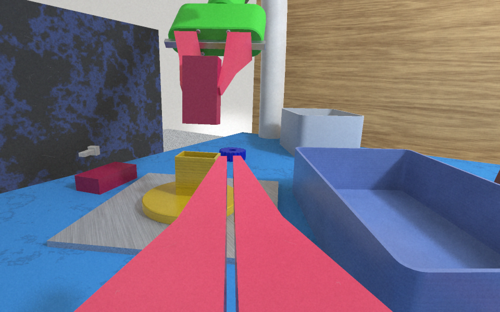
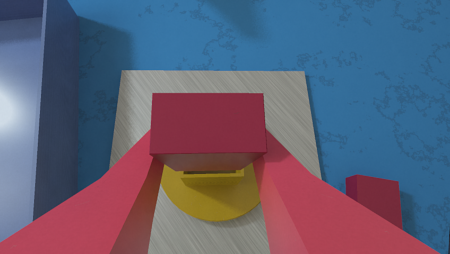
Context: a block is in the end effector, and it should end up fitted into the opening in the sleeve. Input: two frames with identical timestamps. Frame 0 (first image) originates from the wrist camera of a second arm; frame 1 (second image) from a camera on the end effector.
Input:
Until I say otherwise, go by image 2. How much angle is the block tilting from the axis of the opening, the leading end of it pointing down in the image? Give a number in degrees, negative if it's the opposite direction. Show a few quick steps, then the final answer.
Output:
Leading end at (208, 152)
50 mm back along its center line: (208, 132)
If it were straight, that would be at (207, 119)
The difference has a component of 13.2 px down in the image
At about 2.62 px/mm, that's 13.2 / 2.62 = 5.0 mm
Its top leans asin(5.0 / 50) = 6° that way, so its leading end points up in the image
Answer: -6
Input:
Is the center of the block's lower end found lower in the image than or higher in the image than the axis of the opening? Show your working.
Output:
Leading end at (208, 152), opening at (212, 157)
Gap along the axis ≈ 31.3 mm
Pushed straight in, it lands at (208, 164)
Its miss has a component of 7.2 px down in the image
Scale that way ≈ 1.51 px/mm
Offset = 7.2 / 1.51 = 4.8 mm
Answer: lower
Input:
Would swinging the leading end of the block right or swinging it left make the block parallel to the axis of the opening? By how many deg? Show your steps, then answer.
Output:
Leading end at (208, 152)
50 mm back along its center line: (208, 132)
If it were straight, that would be at (207, 119)
The difference has a component of 1.2 px right
At about 2.8 px/mm, that's 1.2 / 2.8 = 0.4 mm
Its top leans asin(0.4 / 50) = 0° that way
Answer: 0°
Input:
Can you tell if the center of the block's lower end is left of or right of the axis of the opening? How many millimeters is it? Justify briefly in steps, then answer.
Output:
Leading end at (208, 152), opening at (212, 157)
Gap along the axis ≈ 31.3 mm
Pushed straight in, it lands at (208, 164)
Its miss has a component of 3.5 px left
Scale that way ≈ 1.53 px/mm
Offset = 3.5 / 1.53 = 2.3 mm
Answer: left, 2.3 mm
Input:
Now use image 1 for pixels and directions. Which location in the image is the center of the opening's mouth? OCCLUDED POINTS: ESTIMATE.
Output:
(198, 154)
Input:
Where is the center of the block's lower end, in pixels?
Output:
(201, 123)
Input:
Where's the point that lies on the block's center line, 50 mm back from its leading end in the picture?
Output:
(202, 73)
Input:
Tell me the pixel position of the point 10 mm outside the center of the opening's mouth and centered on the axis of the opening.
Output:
(198, 145)
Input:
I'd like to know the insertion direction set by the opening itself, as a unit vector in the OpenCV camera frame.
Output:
[-0.03, 0.97, 0.25]
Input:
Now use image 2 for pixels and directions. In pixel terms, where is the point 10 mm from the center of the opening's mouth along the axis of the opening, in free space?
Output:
(212, 153)
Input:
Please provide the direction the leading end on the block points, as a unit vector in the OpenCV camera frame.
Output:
[-0.07, 0.26, 0.96]
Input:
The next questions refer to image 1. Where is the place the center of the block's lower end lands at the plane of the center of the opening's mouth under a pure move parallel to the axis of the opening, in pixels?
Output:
(201, 153)
